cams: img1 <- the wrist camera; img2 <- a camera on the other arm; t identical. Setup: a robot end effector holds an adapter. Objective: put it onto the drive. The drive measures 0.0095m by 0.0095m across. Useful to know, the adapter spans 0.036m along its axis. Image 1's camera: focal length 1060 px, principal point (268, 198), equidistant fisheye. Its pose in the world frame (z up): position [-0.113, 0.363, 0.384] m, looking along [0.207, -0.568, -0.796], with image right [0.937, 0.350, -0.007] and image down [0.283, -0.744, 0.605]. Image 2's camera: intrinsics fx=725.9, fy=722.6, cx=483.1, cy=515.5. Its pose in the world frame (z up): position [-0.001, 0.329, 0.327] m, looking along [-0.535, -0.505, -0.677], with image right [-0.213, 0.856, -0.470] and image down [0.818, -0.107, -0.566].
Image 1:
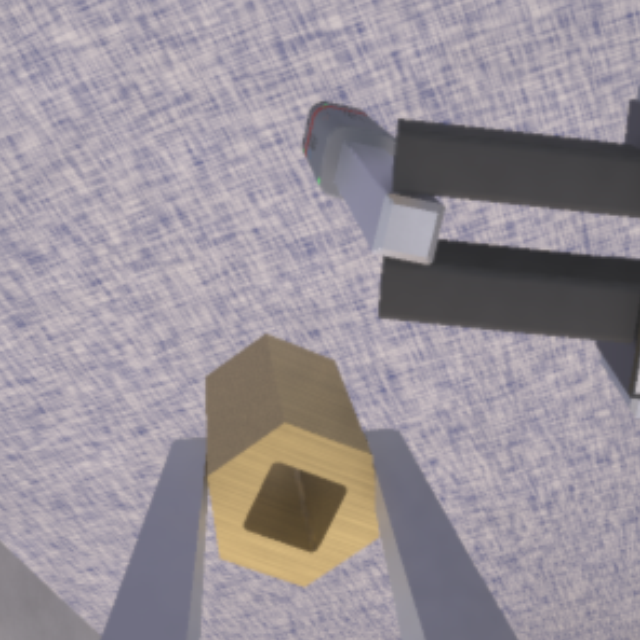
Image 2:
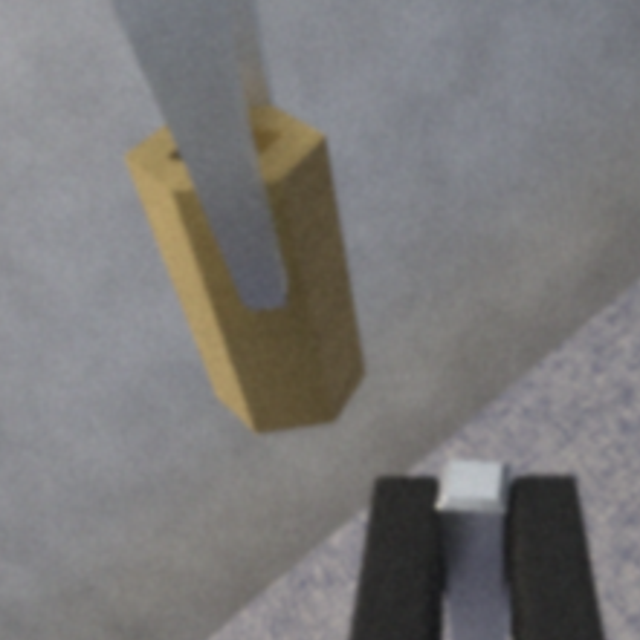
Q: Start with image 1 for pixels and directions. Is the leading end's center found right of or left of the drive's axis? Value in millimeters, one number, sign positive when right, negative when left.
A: -27.6
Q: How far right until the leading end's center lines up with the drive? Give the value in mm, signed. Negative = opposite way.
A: 27.6
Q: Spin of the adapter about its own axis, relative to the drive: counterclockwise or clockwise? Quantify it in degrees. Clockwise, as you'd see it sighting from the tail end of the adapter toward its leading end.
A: Clockwise, 11.6°
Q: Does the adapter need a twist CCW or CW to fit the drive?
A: It needs an 11.6° twist CCW.
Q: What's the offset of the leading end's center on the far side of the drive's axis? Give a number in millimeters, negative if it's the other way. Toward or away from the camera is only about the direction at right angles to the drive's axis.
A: 18.1
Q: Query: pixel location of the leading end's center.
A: (274, 402)
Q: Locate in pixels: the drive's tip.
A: (410, 230)
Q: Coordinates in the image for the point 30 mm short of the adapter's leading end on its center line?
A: (290, 486)
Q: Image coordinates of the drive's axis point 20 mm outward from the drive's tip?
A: (434, 262)
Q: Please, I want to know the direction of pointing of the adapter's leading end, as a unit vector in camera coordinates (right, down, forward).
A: [-0.06, -0.17, 0.98]
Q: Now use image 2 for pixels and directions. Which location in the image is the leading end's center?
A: (292, 386)
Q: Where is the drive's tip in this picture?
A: (474, 479)
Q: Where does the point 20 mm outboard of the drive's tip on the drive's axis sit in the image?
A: (470, 363)
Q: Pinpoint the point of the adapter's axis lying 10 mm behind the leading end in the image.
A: (278, 332)
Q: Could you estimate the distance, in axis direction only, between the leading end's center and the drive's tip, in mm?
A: 2.8 mm
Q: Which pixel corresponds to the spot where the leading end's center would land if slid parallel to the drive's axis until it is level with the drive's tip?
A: (296, 400)
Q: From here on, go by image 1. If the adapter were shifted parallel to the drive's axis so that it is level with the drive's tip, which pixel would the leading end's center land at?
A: (273, 396)
